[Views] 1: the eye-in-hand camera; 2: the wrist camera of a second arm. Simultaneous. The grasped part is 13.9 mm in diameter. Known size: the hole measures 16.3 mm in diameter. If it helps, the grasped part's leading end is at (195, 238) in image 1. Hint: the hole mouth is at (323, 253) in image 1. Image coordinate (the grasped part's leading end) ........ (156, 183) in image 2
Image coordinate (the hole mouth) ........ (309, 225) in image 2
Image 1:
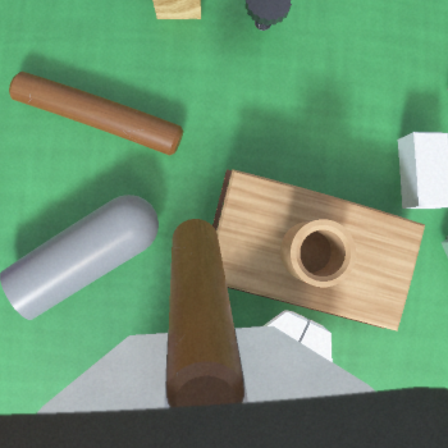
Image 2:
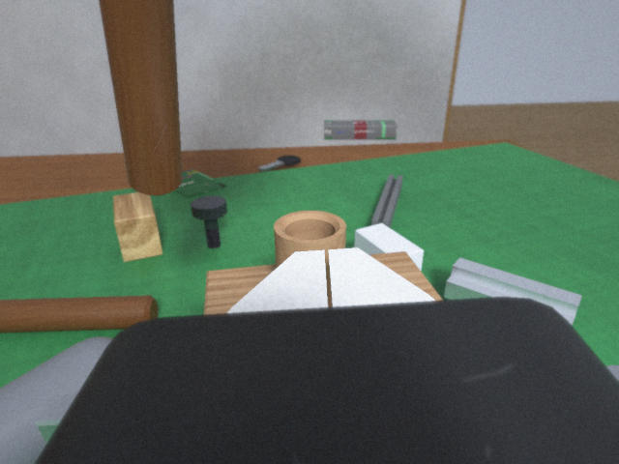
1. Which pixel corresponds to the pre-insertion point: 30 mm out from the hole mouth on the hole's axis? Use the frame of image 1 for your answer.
(344, 256)
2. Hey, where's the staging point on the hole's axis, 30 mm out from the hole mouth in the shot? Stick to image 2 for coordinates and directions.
(309, 133)
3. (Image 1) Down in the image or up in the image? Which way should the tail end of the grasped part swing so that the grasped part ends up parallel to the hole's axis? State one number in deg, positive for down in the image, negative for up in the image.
-20
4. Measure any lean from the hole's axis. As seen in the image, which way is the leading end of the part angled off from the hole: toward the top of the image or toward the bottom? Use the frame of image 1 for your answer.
top
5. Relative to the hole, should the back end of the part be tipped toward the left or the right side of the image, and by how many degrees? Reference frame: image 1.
Toward the left side, 2 degrees
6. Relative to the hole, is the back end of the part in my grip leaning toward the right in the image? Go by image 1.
Yes
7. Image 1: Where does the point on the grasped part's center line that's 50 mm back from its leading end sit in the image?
(200, 316)
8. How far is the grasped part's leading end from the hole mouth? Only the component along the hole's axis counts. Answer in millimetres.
20.1 mm
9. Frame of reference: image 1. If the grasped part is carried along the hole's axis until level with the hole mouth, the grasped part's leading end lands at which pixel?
(196, 238)
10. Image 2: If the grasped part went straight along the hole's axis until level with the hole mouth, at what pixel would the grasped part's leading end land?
(168, 247)
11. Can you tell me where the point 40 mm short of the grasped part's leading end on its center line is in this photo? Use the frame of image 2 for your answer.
(140, 34)
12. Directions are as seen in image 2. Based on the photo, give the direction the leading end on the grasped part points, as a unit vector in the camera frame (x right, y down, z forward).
[-0.17, 0.70, 0.69]
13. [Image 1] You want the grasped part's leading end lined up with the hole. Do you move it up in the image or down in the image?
Down
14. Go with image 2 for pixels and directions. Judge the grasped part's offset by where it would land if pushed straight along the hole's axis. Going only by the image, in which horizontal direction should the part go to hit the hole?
Rightward
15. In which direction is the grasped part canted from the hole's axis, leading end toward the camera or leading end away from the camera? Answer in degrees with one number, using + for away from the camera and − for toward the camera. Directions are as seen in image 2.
19
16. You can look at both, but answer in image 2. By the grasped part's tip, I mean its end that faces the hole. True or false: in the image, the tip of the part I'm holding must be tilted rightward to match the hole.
True
